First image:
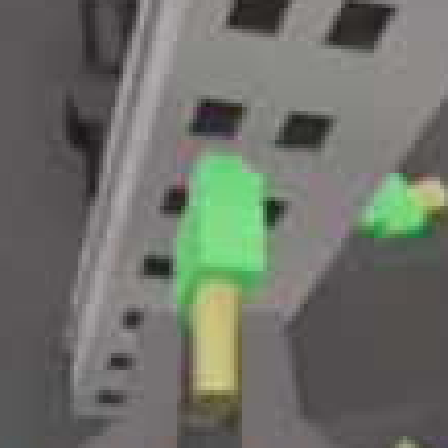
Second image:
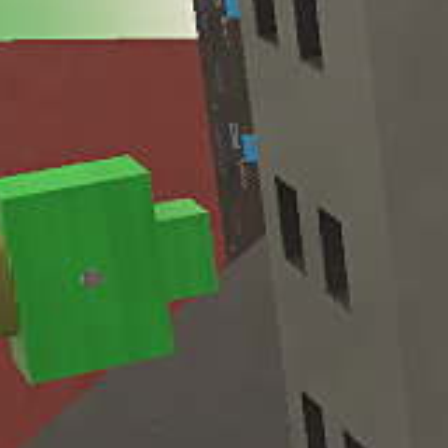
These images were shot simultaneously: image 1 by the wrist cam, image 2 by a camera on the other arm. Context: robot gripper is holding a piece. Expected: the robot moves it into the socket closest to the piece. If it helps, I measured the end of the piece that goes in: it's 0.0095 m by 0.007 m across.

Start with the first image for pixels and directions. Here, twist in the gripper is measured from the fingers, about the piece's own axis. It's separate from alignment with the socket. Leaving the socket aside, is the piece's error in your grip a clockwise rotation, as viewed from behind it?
Yes
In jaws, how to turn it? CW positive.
-14°
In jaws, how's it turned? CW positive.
+14°
